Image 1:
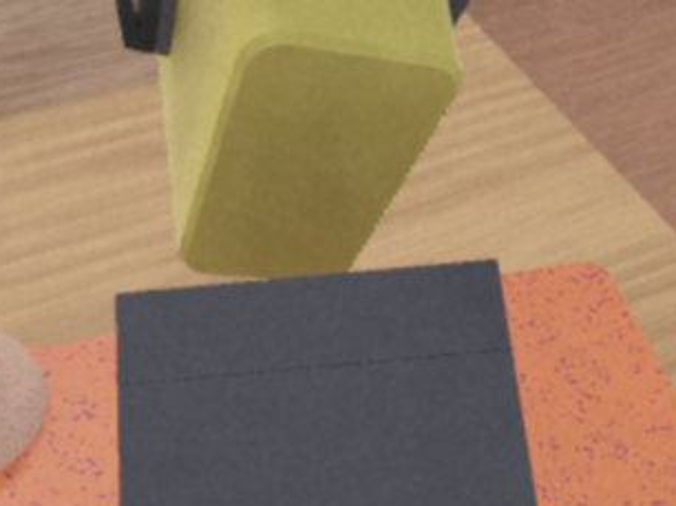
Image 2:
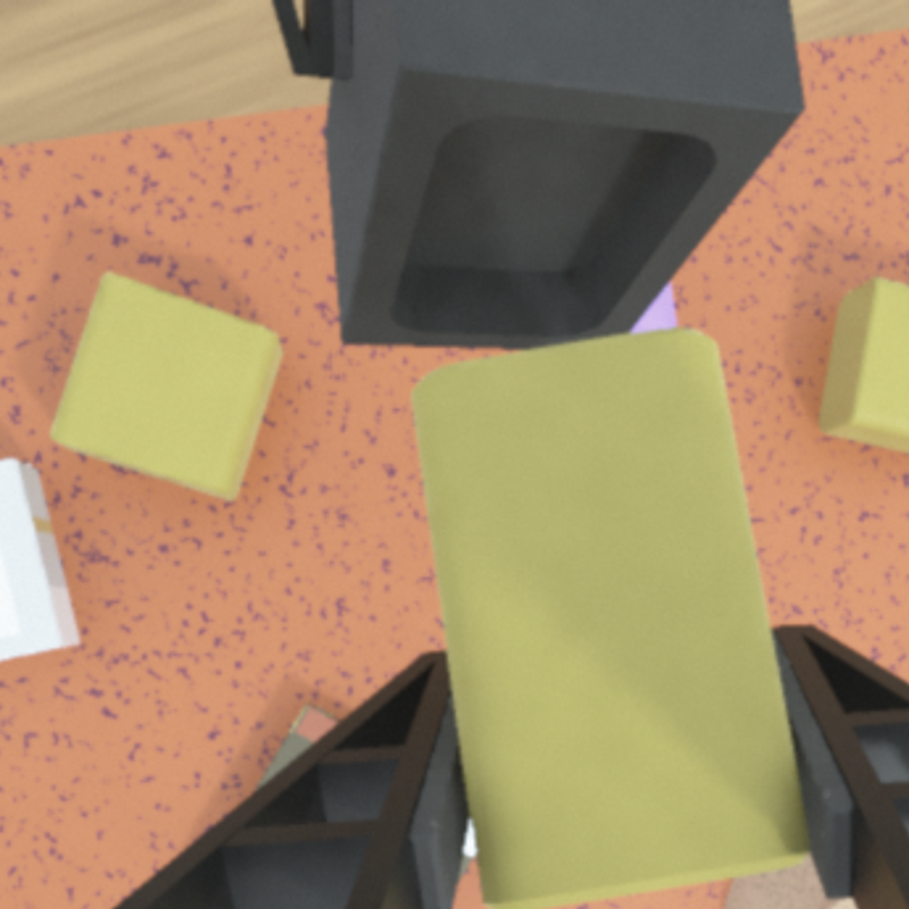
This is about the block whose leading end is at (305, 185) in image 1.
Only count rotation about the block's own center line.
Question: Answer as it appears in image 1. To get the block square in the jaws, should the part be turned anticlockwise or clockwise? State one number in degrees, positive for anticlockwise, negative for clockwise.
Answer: 1
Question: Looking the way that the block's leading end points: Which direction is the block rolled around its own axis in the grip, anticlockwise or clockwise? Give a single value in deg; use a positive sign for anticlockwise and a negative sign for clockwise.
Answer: 1
